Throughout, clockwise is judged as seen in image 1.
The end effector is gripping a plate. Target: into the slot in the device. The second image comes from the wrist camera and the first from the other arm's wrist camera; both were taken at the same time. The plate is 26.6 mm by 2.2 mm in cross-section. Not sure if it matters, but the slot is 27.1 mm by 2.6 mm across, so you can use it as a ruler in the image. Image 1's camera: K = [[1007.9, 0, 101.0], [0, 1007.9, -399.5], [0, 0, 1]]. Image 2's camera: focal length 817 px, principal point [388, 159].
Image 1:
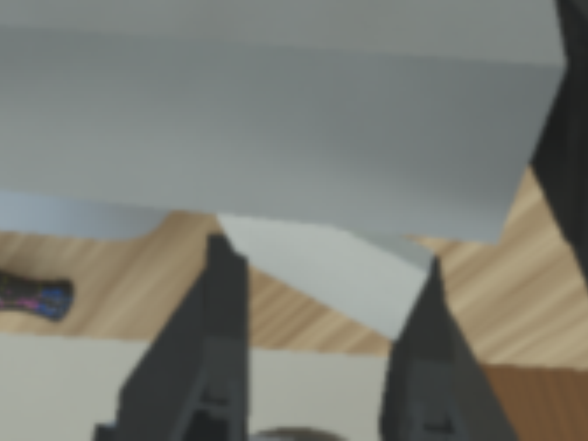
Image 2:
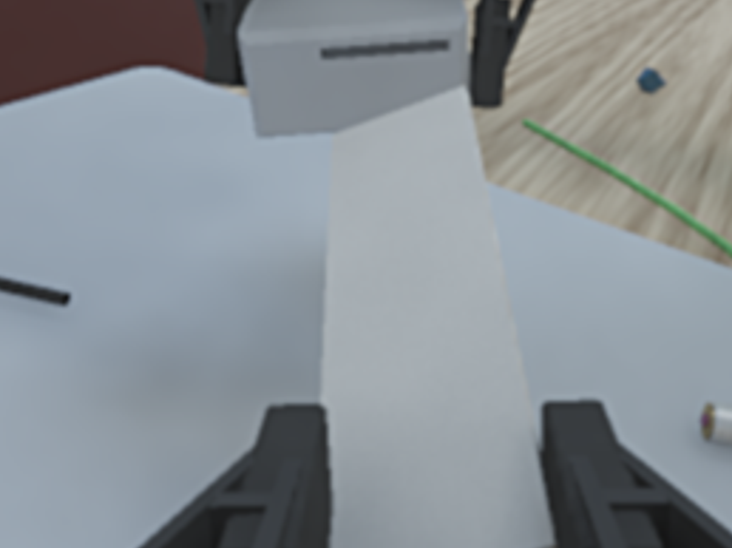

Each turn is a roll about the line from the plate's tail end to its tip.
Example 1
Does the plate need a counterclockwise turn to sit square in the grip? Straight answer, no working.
Yes
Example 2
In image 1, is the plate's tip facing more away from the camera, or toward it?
Toward
